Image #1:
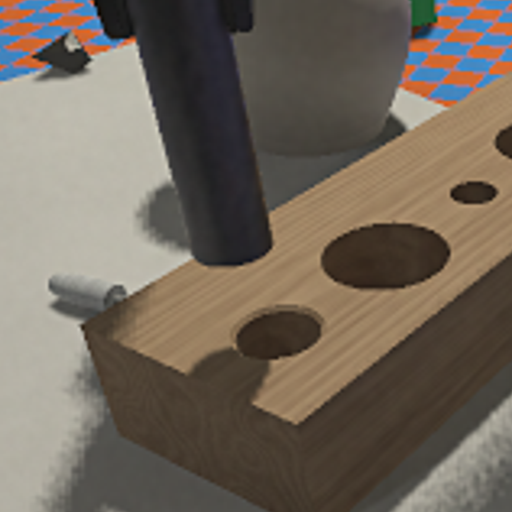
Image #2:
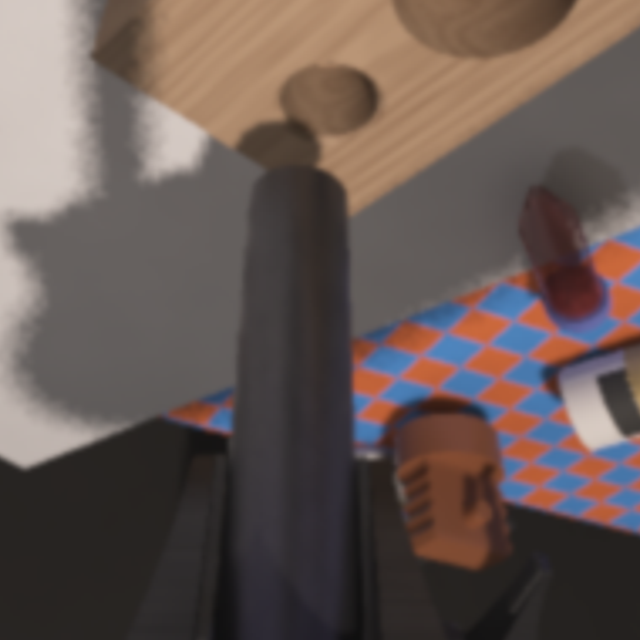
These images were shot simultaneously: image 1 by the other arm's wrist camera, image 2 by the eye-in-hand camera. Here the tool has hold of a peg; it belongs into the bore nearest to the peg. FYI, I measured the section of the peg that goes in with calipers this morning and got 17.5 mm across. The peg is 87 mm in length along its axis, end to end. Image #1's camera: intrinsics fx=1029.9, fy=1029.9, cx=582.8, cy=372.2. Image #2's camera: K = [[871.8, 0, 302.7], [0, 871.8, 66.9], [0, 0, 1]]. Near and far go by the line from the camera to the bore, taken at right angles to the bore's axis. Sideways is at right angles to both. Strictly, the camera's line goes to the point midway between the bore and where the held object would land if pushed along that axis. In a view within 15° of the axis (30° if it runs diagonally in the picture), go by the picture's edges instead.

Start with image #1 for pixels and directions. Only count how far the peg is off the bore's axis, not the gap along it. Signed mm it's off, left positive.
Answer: 6 mm
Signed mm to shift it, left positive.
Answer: -6 mm
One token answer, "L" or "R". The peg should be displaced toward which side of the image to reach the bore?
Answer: R
